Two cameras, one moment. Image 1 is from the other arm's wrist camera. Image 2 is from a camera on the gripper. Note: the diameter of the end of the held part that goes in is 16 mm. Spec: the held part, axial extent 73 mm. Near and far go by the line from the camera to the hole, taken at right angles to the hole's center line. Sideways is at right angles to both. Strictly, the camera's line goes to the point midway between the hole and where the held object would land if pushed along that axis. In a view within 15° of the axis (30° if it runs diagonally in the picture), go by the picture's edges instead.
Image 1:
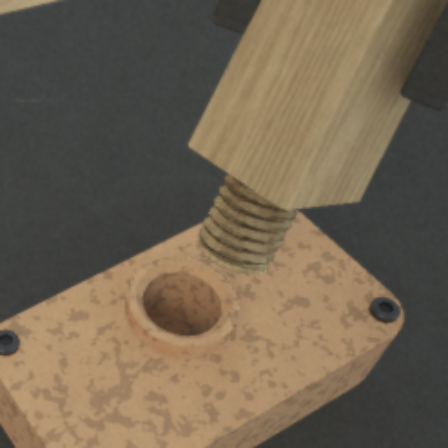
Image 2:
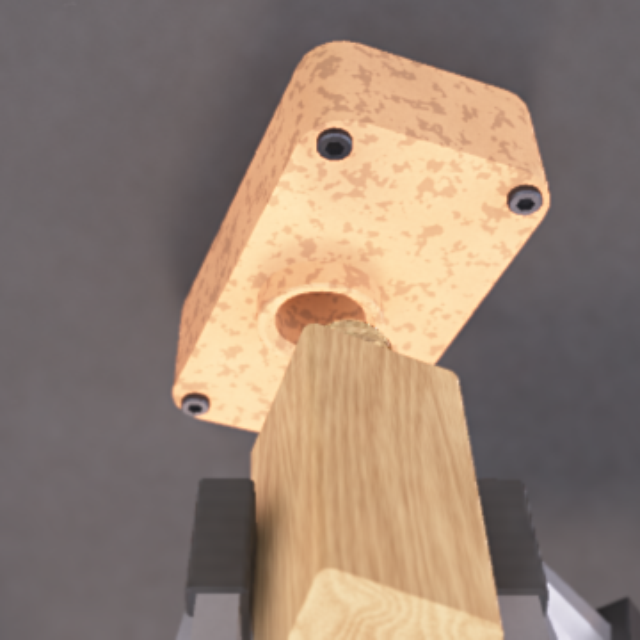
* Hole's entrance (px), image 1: [183, 298]
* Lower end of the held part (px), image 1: [230, 254]
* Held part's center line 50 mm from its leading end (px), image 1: [349, 22]
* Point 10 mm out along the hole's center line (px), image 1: [191, 271]
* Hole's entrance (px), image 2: [320, 328]
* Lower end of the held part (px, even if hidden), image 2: [348, 359]
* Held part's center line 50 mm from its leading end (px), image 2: [365, 541]
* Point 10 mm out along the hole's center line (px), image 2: [320, 372]
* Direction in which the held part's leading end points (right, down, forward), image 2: [0.00, -0.24, 0.97]
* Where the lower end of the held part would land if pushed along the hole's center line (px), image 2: [346, 303]
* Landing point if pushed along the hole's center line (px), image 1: [218, 289]
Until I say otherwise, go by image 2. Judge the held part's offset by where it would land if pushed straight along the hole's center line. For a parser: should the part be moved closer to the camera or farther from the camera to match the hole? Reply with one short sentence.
It should be moved farther from the camera.
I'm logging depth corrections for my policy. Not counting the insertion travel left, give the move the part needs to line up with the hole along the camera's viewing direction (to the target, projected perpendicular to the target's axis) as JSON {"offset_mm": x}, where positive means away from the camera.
{"offset_mm": 7}
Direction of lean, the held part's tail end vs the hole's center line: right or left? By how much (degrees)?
Right, 1 deg
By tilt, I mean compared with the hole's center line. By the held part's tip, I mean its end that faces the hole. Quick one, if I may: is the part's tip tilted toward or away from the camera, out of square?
Away
